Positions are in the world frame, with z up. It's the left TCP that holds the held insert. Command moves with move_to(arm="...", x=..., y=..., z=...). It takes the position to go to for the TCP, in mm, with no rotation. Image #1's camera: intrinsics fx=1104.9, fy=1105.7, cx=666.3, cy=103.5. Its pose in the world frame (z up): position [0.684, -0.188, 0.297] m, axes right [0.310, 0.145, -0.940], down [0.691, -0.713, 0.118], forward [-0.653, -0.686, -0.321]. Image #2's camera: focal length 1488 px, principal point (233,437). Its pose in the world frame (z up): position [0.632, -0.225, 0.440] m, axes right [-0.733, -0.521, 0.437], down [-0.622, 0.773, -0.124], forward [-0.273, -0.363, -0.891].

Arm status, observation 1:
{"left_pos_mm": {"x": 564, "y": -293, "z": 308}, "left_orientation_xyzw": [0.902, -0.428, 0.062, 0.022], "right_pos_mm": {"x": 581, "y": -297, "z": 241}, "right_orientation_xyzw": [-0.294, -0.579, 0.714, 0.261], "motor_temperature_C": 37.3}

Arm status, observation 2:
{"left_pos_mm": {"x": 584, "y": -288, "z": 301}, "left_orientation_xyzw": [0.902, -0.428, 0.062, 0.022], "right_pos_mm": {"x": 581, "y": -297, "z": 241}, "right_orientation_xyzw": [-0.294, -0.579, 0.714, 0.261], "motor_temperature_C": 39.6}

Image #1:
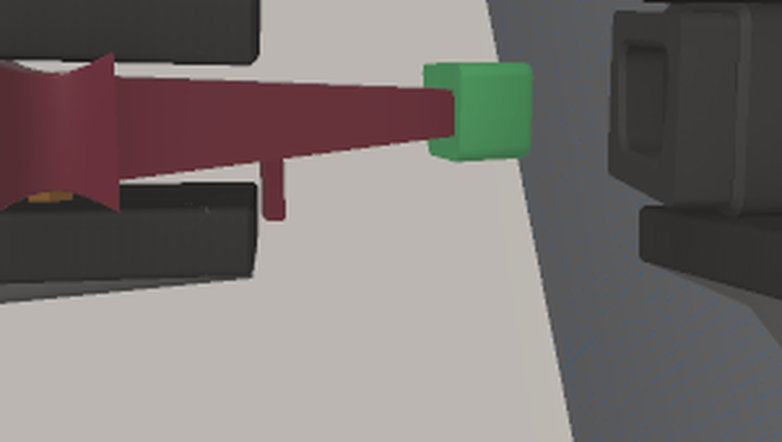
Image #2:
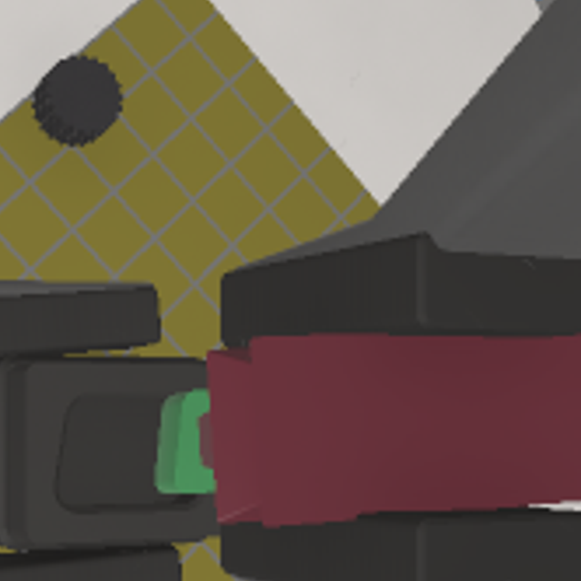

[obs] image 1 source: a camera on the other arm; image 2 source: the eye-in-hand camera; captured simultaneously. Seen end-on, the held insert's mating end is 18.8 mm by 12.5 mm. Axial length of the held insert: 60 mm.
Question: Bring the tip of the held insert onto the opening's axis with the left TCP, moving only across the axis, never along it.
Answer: move_to(arm="left", x=587, y=-283, z=301)
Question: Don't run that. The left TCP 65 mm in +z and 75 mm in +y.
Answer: move_to(arm="left", x=584, y=-213, z=366)
